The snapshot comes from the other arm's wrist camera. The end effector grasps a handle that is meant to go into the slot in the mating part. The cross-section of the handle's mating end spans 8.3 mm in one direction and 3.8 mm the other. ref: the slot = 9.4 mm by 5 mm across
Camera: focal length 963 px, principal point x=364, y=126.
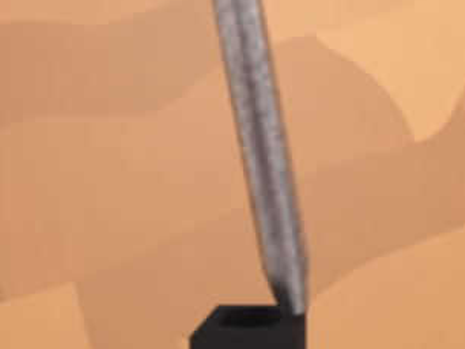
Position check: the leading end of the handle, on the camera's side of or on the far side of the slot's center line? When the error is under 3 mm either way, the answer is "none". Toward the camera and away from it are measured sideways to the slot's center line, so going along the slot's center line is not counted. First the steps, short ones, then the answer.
Leading end at x=296, y=309, slot at x=252, y=316
Gap along the axis ≈ 0.4 mm
Pushed straight in, it lands at x=296, y=313
Its miss has a component of 2.1 px away from the camera
Scale that way ≈ 2.19 px/mm
Offset = 2.1 / 2.19 = 1.0 mm
=> none
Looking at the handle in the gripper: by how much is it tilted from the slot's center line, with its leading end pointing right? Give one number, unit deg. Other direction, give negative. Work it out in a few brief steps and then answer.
Leading end at x=296, y=309
20 mm back along its center line: x=251, y=74
If it were straight, that would be at x=296, y=70
The difference has a component of 44.5 px left
At about 11.97 px/mm, that's 44.5 / 11.97 = 3.7 mm
Its tail end leans asin(3.7 / 20) = 11° that way, so its leading end points right
=> 11
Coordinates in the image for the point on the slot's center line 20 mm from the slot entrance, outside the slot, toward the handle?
x=252, y=73
